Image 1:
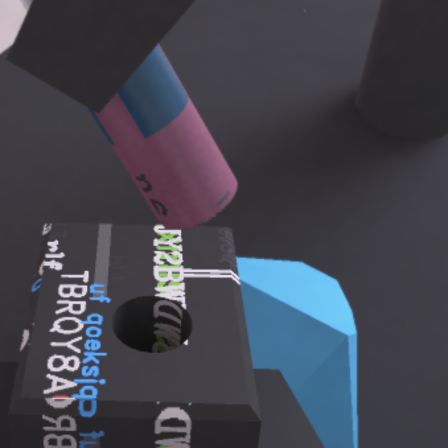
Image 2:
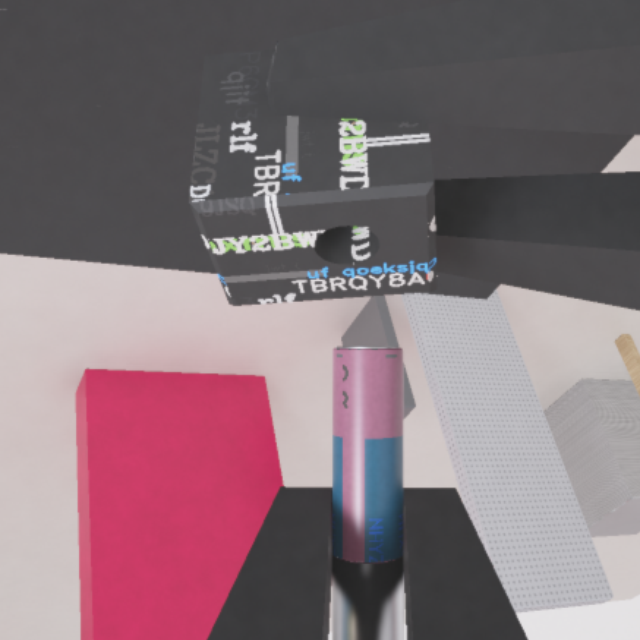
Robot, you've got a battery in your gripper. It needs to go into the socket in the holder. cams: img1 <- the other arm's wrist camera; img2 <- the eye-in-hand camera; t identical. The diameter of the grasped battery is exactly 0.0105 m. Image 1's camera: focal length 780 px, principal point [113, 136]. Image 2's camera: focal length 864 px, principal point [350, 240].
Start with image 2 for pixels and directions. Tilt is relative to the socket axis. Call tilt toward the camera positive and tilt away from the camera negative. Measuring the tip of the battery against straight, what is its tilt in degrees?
+30°

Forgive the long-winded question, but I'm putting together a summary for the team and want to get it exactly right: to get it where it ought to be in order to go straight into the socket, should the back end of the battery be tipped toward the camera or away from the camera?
Toward

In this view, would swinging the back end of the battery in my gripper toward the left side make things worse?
Yes

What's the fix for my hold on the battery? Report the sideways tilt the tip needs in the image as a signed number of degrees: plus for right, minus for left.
-2°

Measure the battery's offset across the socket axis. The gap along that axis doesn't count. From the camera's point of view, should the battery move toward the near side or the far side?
Toward the far side.

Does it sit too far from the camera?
No.

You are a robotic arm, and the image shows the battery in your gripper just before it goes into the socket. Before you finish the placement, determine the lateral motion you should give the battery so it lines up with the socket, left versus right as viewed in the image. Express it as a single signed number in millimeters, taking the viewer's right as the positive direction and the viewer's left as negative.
-2.8 mm
